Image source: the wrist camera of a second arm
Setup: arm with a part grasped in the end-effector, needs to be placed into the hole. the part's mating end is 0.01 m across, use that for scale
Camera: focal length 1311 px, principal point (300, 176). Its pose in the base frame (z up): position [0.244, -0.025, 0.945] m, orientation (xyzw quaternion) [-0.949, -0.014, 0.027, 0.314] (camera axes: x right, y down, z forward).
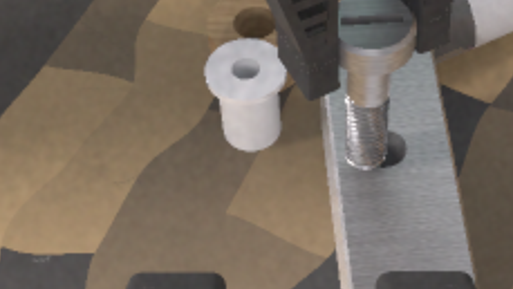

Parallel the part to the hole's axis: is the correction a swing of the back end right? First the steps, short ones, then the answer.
Leading end at (365, 154)
30 mm back along its center line: (369, 67)
If it were straight, that would be at (364, 69)
The difference has a component of 4.3 px right
At about 4.62 px/mm, that's 4.3 / 4.62 = 0.9 mm
Its back end leans asin(0.9 / 30) = 2° that way, so its leading end points left
Final answer: no
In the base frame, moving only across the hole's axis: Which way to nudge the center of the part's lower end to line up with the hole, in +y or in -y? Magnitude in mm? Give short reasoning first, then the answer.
Move right ≈ 4.2 mm, along [1.00, 0.00, 0.00]
Move away from the camera ≈ 2.7 mm, along [0.00, 1.00, 0.00]
y: 4.2 × 0.0 + 2.7 × 1.0 = 2.7 mm
Final answer: +y, 2.7 mm
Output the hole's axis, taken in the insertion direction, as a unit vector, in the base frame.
[0.00, 0.00, -1.00]
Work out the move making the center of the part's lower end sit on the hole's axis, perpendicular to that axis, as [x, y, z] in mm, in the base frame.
[4.2, 2.7, 0.0]
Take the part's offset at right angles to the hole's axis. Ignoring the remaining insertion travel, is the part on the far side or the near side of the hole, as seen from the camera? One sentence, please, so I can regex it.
It is on the near side.
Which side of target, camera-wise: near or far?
Near.
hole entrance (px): (383, 148)
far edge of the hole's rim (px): (383, 130)
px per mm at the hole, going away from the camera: 3.3
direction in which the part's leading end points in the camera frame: [0.01, 0.61, 0.79]
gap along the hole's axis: 1.3 mm
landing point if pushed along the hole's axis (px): (365, 157)
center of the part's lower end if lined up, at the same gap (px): (383, 145)
